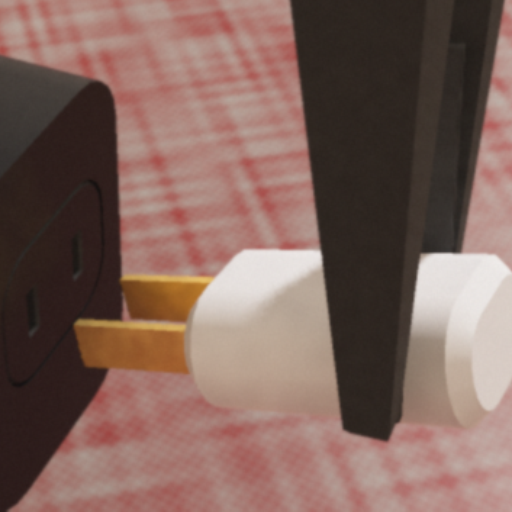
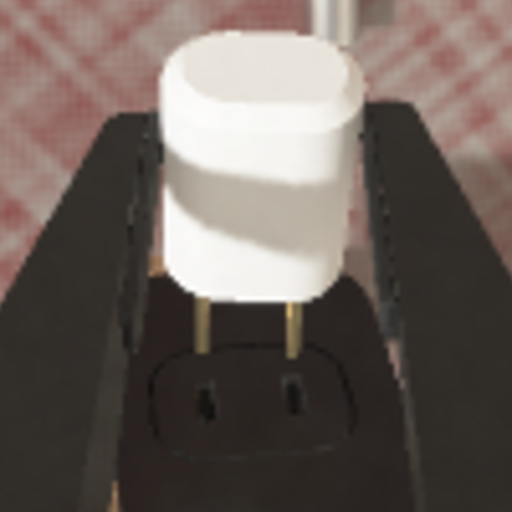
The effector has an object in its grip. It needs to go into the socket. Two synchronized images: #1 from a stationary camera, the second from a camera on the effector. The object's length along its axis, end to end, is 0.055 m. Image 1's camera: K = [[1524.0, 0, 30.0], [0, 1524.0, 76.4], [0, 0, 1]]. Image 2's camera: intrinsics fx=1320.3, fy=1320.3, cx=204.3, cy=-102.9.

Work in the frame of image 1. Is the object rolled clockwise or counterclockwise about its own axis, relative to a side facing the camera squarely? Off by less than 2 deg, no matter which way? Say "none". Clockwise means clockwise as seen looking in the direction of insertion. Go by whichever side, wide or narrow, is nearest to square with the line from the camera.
Counterclockwise

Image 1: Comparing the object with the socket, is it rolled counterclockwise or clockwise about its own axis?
Clockwise

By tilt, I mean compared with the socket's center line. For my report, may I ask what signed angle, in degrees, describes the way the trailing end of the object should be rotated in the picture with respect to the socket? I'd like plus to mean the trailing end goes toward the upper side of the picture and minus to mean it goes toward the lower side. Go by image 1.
-13°

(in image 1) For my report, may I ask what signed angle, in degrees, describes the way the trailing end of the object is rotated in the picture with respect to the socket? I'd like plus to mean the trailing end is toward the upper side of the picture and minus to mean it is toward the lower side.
+13°

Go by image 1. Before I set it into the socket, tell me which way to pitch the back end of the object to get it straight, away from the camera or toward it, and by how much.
Away from the camera by 13°

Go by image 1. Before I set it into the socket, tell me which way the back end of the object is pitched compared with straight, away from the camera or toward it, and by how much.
Toward the camera by 13°

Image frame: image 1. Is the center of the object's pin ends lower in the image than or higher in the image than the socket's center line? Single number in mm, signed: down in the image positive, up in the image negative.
2.8

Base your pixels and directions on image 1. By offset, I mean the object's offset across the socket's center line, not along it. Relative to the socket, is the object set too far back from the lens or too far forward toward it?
Too far back from the lens, 2.9 mm.

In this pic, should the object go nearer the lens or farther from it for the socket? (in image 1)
Nearer
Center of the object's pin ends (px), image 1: (103, 319)
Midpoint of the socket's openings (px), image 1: (55, 282)
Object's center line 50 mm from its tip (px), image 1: (458, 338)
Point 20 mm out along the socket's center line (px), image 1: (188, 325)
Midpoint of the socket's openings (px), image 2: (251, 398)
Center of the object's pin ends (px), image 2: (247, 338)
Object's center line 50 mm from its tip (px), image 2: (262, 97)
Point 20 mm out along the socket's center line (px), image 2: (251, 280)
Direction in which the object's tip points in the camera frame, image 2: [-0.02, 0.78, 0.62]
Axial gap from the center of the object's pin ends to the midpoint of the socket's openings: 7.2 mm
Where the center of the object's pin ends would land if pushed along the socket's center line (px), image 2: (247, 379)
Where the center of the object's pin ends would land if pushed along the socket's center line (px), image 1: (57, 303)
